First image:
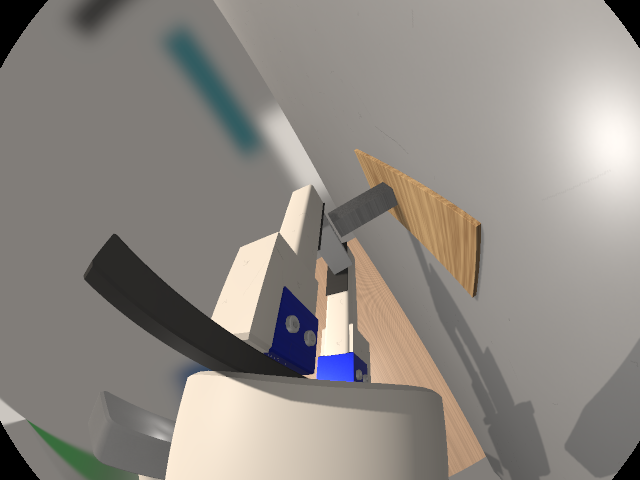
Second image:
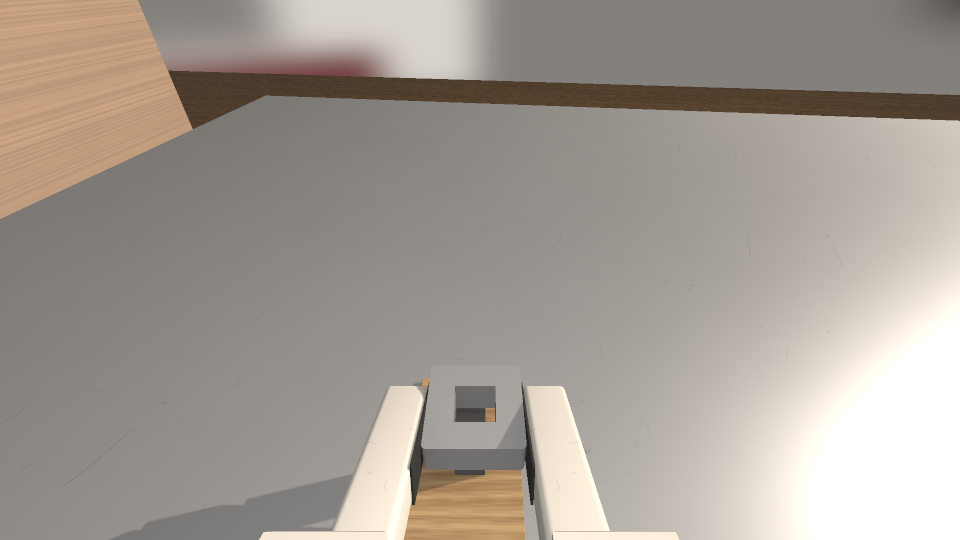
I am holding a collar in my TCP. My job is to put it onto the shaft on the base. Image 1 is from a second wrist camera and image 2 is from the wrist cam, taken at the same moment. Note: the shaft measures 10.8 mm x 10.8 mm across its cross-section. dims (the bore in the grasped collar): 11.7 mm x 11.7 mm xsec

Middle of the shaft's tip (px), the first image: x=334, y=225
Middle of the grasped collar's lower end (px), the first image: x=334, y=231
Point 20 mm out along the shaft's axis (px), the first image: x=302, y=244
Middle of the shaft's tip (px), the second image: x=468, y=401
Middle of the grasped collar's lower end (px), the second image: x=475, y=425
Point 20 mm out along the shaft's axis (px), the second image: x=466, y=358
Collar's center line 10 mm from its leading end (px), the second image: x=474, y=404
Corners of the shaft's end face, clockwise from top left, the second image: x=452, y=386, x=485, y=387, x=485, y=416, x=449, y=416
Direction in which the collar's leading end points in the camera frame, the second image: [0.00, 0.81, 0.59]
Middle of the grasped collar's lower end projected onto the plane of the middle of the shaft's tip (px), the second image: x=475, y=427
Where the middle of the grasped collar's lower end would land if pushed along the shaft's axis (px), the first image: x=337, y=230
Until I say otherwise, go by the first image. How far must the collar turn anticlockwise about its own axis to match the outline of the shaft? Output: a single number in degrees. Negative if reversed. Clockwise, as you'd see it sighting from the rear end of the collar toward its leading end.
-1
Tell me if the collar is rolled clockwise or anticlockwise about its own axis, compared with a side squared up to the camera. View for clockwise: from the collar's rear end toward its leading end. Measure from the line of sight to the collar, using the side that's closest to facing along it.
Clockwise
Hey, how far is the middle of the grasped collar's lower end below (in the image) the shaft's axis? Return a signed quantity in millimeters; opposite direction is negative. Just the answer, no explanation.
3
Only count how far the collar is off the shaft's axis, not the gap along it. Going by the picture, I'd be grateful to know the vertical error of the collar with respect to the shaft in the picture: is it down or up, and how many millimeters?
Down, 3 mm
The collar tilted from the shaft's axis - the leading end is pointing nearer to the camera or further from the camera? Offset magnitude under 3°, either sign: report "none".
none
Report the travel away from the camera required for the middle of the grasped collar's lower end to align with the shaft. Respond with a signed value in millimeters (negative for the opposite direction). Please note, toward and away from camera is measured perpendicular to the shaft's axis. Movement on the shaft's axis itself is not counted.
9
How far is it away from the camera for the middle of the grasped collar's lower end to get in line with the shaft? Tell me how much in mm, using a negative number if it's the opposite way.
9
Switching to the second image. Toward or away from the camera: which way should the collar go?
Away from the camera
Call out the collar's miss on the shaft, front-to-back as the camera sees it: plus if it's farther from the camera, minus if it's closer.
-9 mm
